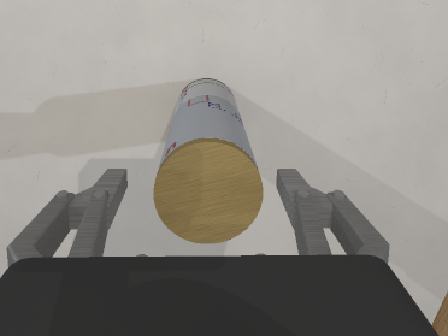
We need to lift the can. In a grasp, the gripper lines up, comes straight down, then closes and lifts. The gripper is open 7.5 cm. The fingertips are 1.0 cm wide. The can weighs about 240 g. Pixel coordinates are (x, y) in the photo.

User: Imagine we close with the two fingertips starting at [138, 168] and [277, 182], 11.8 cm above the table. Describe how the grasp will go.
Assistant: It's held firmly, and lifts cleanly.
